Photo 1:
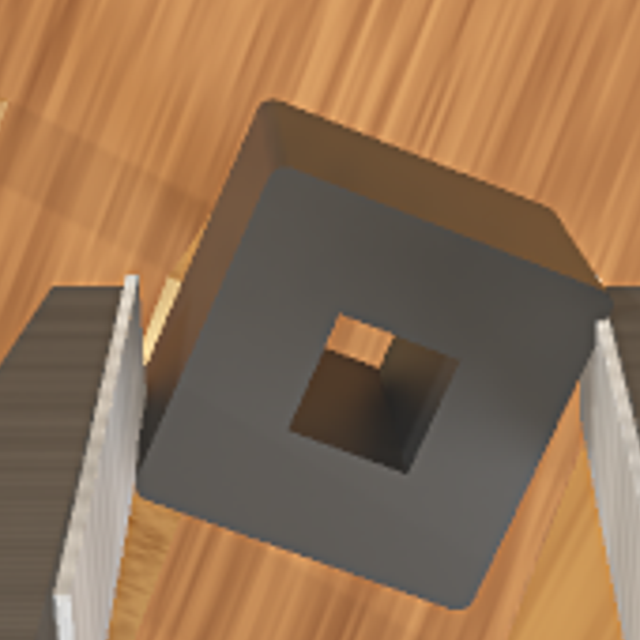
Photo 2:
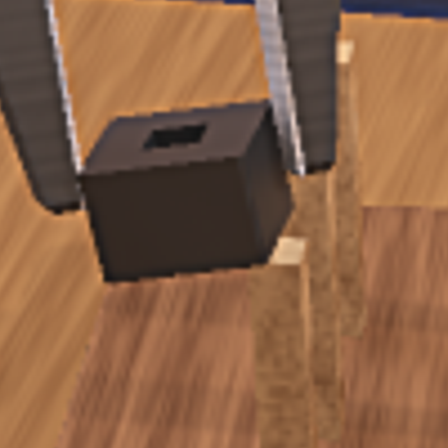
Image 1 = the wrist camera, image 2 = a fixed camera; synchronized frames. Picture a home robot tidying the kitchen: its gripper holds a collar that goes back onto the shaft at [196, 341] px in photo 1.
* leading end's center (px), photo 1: [349, 297]
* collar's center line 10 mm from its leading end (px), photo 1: [363, 352]
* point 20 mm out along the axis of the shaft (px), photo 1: [161, 411]
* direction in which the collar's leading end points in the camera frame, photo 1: [-0.07, -0.18, 0.98]
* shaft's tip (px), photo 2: [277, 250]
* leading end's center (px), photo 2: [201, 245]
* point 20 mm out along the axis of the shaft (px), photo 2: [269, 128]
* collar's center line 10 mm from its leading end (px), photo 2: [185, 180]
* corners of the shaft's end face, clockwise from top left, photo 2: [254, 237], [306, 238], [300, 263], [247, 262]
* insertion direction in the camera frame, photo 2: [-0.05, 0.81, 0.58]
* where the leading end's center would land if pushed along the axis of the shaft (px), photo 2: [203, 276]
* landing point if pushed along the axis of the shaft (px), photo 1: [351, 284]
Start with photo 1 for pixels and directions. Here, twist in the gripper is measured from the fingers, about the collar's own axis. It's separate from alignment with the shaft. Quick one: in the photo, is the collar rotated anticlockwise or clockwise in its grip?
It's rotated clockwise in its grip.
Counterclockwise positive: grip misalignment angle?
-24.0°
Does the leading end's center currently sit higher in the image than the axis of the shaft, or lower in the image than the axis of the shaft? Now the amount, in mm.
4.7 mm higher
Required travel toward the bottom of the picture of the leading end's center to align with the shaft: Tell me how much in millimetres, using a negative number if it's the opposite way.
+4.7
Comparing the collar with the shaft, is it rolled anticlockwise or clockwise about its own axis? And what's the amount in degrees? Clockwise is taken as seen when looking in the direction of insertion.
2.1° clockwise
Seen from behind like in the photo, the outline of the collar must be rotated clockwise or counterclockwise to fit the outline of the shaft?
counterclockwise
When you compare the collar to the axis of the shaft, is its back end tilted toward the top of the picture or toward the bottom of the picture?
down
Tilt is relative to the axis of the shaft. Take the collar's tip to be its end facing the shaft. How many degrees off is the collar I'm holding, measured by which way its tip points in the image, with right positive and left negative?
-6.9°
